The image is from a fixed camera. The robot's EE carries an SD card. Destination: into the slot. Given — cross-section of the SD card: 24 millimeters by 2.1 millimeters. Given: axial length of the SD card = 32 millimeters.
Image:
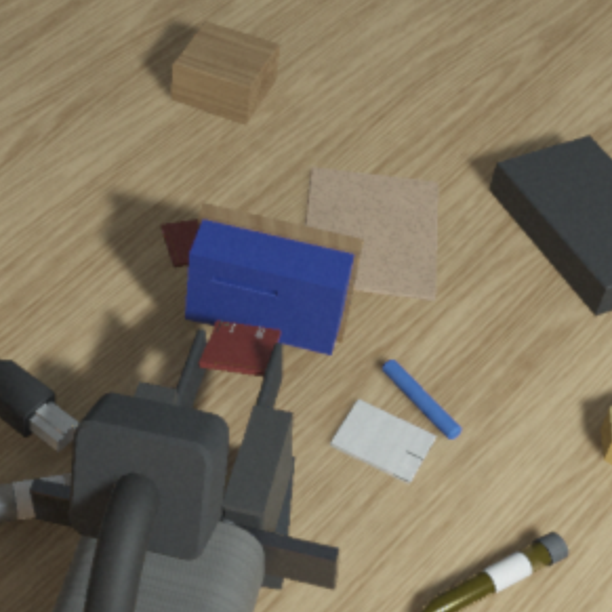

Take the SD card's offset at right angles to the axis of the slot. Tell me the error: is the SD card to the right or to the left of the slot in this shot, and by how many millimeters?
To the right, 6.3 millimeters
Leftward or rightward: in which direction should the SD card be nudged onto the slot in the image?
Leftward
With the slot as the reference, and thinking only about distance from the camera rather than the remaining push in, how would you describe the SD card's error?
Further from the camera than the target
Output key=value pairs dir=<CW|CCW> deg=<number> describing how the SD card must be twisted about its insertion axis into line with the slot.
dir=CW deg=6
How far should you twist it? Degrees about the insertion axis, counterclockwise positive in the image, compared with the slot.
-6
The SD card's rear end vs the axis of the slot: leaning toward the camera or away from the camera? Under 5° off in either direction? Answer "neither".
toward
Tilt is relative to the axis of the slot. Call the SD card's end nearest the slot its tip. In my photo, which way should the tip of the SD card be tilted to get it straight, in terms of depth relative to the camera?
Toward the camera
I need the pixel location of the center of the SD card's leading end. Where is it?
[248, 327]
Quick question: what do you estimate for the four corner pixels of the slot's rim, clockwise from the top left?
[213, 276], [276, 291], [276, 296], [212, 280]
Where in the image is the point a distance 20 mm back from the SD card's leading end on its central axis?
[238, 353]
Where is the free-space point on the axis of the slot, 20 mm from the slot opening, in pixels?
[231, 324]
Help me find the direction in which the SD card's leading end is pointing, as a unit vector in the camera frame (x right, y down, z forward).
[0.31, -0.42, 0.85]
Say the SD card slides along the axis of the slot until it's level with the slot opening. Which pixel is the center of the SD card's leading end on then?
[257, 299]
